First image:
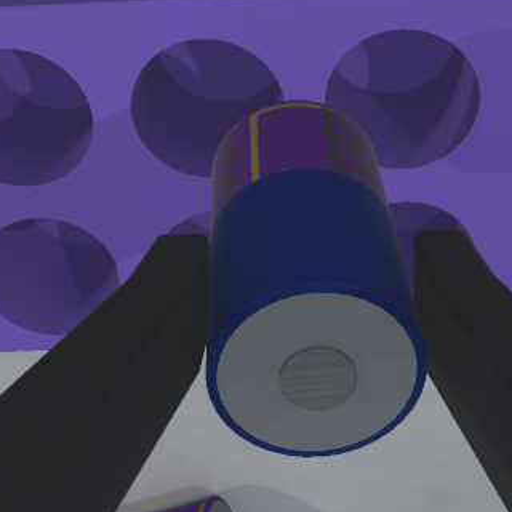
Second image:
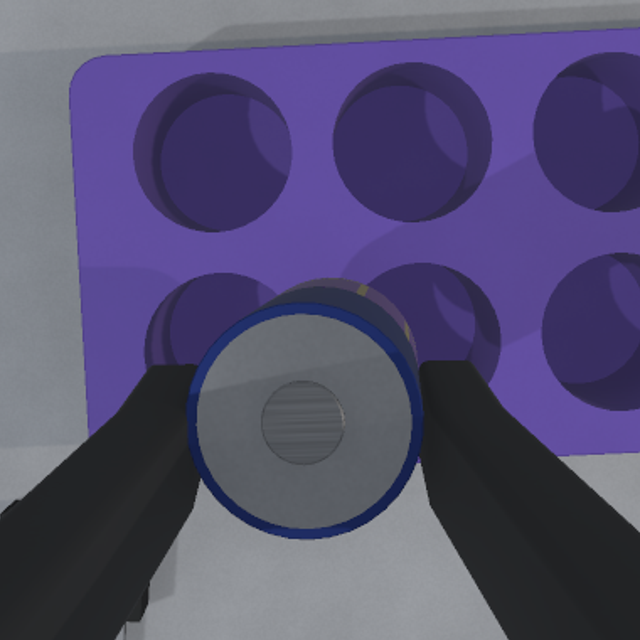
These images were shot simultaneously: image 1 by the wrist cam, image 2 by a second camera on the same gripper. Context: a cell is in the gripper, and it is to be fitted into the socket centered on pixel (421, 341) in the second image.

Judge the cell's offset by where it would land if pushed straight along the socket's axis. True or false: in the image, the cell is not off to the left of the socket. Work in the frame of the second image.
False

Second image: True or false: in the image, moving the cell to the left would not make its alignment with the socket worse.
False

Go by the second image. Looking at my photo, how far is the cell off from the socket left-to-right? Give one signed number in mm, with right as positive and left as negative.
-20.1 mm

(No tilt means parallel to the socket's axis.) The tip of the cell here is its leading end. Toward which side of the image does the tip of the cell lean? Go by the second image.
Right

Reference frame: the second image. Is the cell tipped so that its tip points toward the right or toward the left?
Its tip points toward the right.

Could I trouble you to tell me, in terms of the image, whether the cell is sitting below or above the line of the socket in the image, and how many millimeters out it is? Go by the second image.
Below, 0.7 mm

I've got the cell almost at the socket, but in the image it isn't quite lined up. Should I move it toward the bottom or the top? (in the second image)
top

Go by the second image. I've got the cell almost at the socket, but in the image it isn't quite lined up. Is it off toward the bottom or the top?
bottom
